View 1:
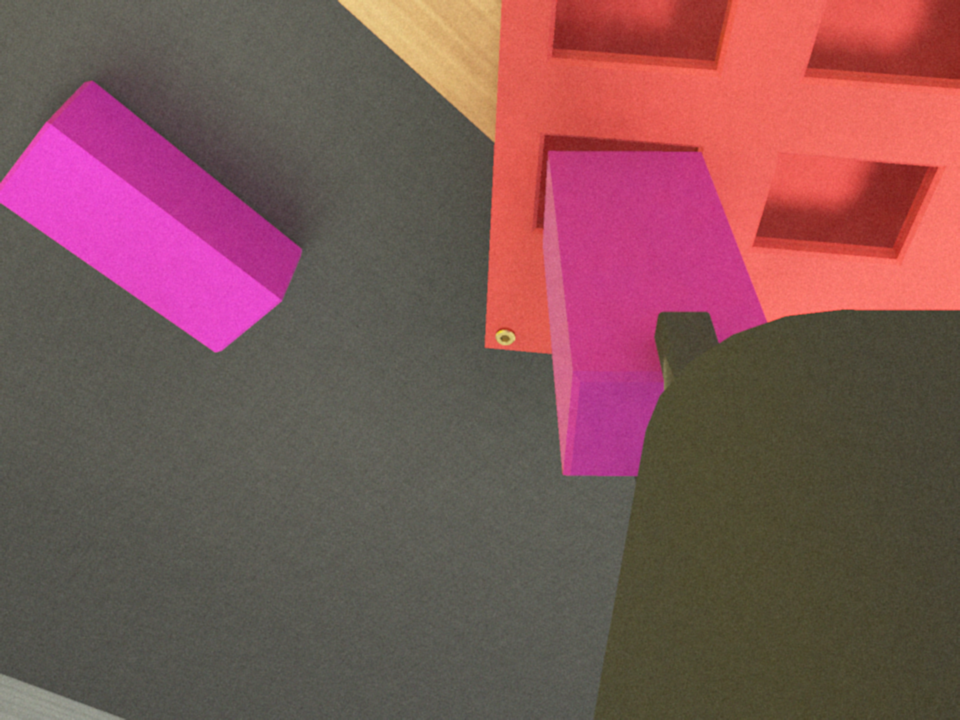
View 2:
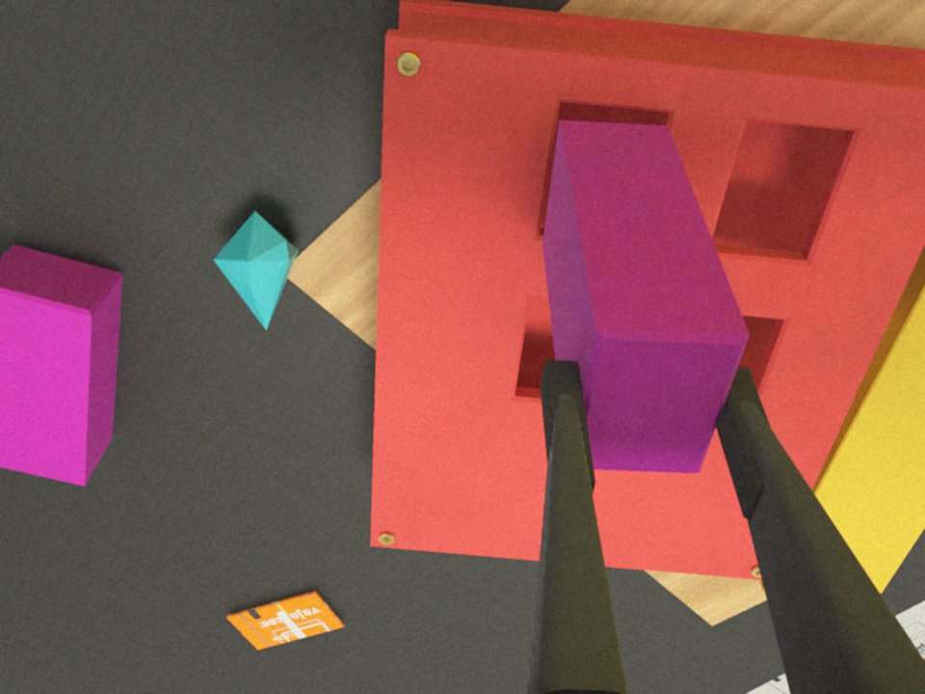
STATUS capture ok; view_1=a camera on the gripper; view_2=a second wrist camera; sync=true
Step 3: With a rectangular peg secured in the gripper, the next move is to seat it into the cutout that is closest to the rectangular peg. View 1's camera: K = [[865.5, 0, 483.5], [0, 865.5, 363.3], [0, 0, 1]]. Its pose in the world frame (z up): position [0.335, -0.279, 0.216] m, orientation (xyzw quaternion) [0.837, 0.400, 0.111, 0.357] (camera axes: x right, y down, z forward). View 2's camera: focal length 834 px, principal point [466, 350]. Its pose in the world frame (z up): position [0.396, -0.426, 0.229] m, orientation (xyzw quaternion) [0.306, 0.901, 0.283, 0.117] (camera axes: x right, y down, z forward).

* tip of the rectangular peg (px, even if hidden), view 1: [618, 197]
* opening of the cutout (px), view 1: [613, 191]
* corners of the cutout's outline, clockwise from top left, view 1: [544, 136], [699, 149], [677, 242], [535, 230]
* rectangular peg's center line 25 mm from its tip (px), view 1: [631, 258]
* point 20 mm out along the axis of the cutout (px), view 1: [614, 241]
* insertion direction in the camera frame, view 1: [0.10, -0.69, 0.72]
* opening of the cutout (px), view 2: [601, 178]
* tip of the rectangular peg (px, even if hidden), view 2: [601, 186]
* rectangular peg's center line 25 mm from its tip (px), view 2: [614, 244]
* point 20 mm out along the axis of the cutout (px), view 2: [609, 215]
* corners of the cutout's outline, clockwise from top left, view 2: [560, 103], [670, 113], [638, 246], [539, 237]
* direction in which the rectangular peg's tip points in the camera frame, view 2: [0.00, -0.66, 0.75]
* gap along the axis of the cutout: 2.2 mm
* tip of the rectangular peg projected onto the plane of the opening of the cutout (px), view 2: [600, 182]
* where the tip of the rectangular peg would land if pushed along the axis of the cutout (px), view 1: [618, 192]

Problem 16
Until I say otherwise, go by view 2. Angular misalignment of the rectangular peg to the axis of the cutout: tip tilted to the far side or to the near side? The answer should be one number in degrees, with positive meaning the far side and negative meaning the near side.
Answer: -6

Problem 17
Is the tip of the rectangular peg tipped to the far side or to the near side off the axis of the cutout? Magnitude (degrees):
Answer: 6 deg to the near side

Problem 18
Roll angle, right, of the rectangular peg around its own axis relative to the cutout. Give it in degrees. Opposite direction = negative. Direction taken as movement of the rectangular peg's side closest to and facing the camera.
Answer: -2

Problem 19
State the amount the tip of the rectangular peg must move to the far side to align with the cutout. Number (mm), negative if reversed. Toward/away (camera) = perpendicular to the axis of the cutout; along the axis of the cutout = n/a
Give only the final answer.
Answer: -1.0

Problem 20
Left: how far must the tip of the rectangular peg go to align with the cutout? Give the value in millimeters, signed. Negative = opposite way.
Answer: -0.5

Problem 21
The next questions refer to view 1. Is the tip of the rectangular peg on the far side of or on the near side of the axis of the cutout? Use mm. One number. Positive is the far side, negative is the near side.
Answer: 0.3

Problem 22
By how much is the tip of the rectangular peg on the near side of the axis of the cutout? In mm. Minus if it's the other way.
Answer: -0.3

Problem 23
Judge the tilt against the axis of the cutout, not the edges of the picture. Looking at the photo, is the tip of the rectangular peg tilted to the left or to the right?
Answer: To the left.

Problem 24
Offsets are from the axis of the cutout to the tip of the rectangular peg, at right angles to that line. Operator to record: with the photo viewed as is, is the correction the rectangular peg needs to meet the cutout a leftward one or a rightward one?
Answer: Leftward

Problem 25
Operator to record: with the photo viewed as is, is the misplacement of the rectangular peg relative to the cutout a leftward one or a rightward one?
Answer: Rightward
